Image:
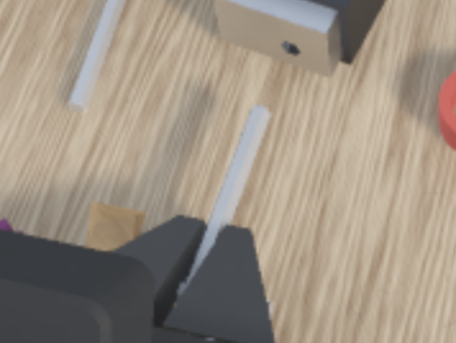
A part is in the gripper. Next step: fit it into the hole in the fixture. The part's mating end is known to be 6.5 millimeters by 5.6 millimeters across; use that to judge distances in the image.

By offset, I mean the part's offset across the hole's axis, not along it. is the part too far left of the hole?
no
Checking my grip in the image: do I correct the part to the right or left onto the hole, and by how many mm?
Left, 2 mm
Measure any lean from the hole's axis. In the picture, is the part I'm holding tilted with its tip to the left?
Yes
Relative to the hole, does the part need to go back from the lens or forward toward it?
Back from the lens, 5 mm.
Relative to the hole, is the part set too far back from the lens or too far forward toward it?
Too far forward toward the lens, 5 mm.
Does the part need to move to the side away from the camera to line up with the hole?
Yes
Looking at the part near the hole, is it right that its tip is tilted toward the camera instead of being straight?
No
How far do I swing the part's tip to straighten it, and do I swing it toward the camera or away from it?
7°, toward the camera
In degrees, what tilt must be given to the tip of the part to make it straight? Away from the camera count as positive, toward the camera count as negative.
-7°
